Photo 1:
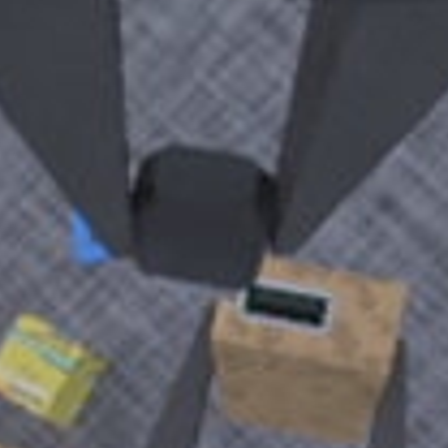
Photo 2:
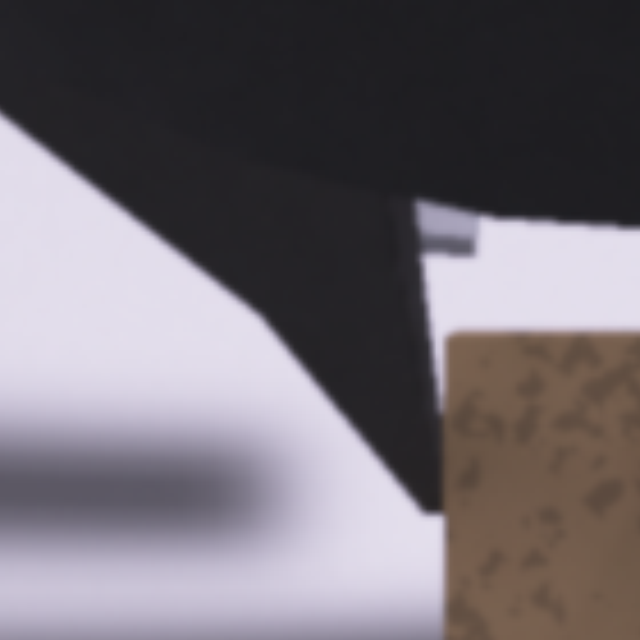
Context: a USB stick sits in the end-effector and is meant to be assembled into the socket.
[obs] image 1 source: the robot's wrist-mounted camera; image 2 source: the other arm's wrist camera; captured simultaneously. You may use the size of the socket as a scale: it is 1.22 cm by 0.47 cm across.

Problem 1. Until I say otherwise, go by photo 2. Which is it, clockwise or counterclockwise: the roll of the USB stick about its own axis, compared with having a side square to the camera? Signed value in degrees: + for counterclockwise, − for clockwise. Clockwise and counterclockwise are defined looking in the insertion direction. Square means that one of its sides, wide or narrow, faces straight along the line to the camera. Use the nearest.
-5

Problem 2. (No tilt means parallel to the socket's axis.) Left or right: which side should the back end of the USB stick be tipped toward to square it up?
Left

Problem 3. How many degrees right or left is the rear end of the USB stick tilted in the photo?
5° right.

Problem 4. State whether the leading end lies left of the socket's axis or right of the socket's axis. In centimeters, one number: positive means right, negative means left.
-1.2

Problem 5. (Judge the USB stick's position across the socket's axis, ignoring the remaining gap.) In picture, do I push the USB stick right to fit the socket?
Yes

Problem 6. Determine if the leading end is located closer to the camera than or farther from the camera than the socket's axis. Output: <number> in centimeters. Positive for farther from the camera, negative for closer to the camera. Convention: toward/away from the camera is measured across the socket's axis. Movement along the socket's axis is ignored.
-0.2

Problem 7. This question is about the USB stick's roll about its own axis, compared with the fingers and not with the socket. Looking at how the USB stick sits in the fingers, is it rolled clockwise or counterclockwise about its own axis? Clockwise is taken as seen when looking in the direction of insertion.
clockwise

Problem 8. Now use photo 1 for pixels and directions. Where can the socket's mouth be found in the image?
(285, 305)

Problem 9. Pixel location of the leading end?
(196, 279)

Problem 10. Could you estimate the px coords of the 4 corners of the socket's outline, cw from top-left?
(247, 282), (329, 298), (323, 328), (241, 312)

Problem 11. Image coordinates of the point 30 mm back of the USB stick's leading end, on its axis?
(204, 195)

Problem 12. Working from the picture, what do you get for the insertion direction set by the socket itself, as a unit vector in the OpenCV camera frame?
[0.08, 0.21, 0.97]

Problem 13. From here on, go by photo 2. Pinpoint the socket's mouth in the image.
(531, 350)

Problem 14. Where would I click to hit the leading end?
(424, 245)

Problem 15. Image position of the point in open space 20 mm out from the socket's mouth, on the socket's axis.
(531, 186)

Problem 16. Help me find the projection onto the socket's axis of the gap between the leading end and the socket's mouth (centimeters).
1.2 cm

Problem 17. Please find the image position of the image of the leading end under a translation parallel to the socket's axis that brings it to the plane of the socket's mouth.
(424, 342)

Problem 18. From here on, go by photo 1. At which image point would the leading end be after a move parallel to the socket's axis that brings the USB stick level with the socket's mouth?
(200, 303)
